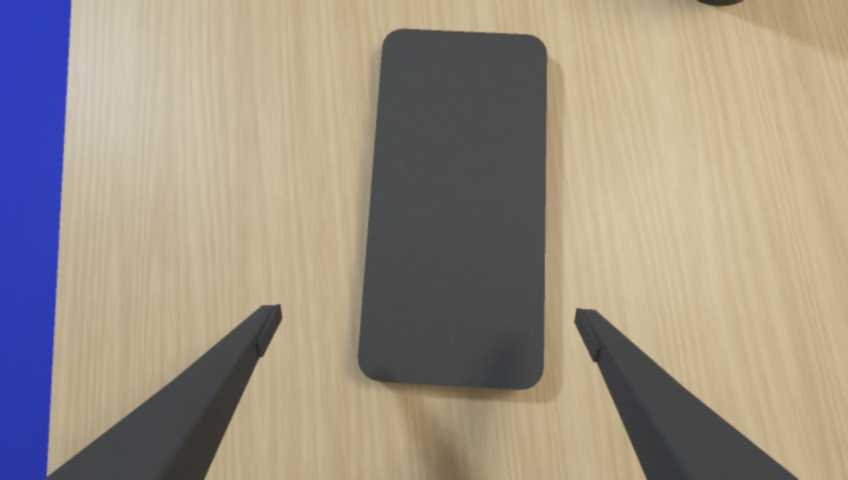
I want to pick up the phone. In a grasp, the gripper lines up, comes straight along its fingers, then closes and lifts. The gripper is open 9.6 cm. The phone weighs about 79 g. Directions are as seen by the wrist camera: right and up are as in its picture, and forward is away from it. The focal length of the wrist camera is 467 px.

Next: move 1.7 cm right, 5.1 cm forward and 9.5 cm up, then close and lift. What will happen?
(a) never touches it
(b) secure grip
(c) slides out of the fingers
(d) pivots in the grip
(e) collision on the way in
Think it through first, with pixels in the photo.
Open fingertips: [356, 76] and [575, 78]
Their height above the table: 0.7 cm
Way in: clear.
The fingers overlap it by 0.4 cm from their tips.
Width at the pads: 7.2 cm
Once gripped, the pads press on it about 5° from head-on.
Weight: about 79 g
Center of mass: [457, 199]
The pads can hold that.
Answer: b

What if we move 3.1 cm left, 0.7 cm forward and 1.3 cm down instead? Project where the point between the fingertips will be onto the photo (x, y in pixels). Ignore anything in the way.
[337, 347]

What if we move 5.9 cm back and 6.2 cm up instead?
[430, 48]
